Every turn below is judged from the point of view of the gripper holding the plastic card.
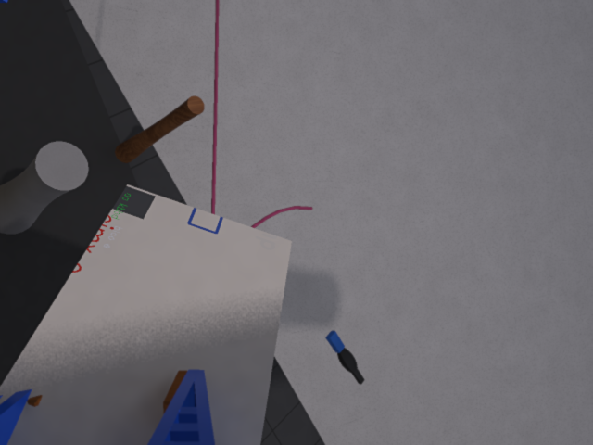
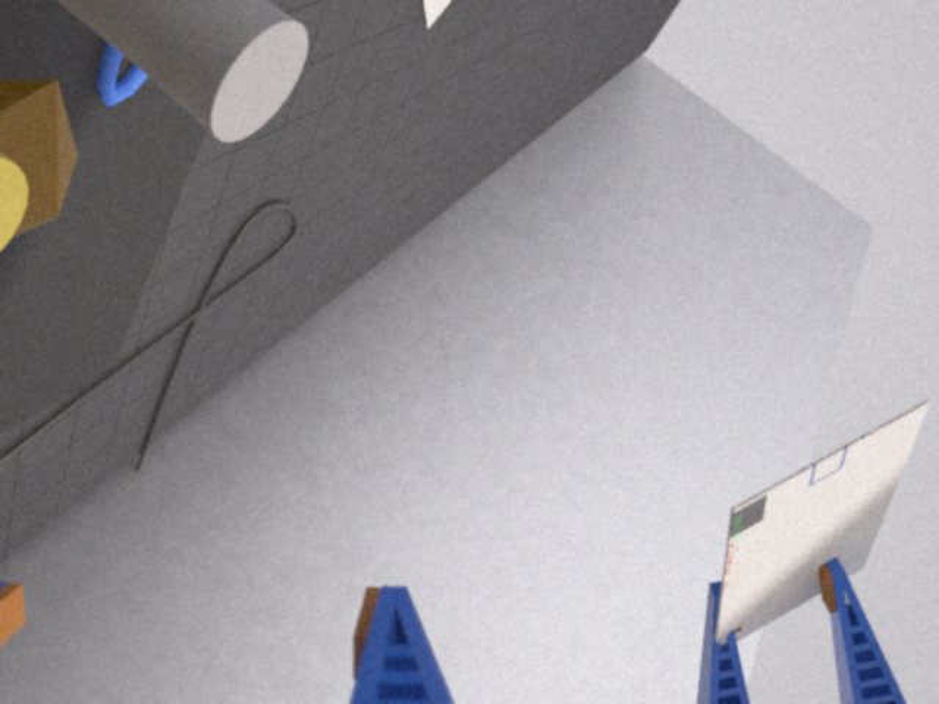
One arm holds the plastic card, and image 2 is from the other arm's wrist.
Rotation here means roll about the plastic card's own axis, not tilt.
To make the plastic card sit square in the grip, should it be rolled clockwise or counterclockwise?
Counterclockwise
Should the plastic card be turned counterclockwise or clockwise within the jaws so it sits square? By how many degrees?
Counterclockwise, 20°
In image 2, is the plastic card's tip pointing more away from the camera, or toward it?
Toward
